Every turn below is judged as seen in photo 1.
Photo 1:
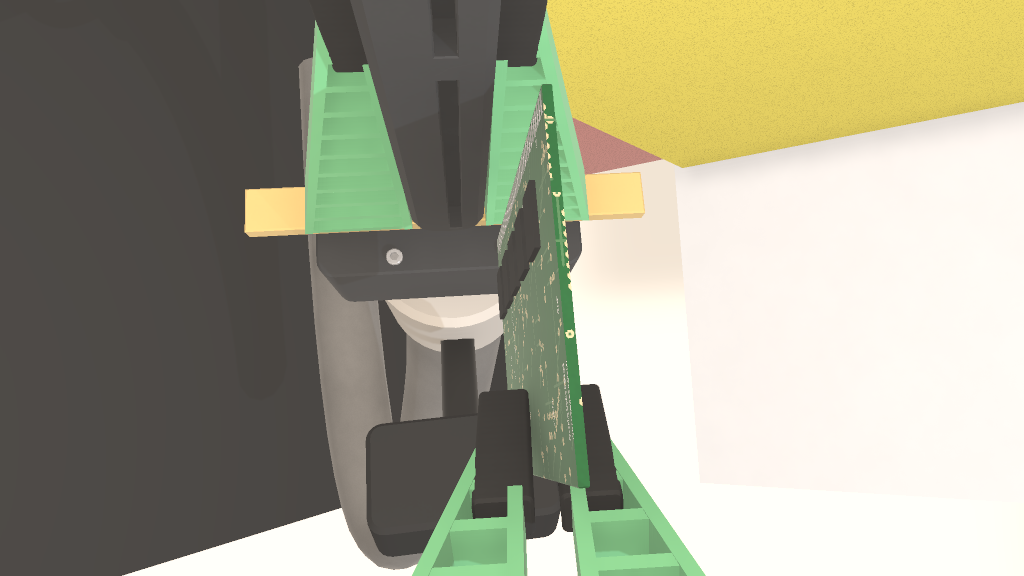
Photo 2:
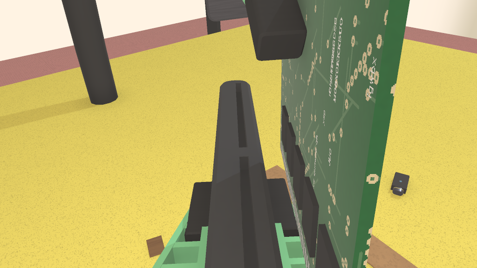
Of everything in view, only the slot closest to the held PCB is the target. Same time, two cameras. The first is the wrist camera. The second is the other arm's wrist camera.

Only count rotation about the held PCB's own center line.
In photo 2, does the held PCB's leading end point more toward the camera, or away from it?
away

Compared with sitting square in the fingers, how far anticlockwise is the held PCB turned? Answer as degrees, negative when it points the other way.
-8

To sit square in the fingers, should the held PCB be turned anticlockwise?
yes
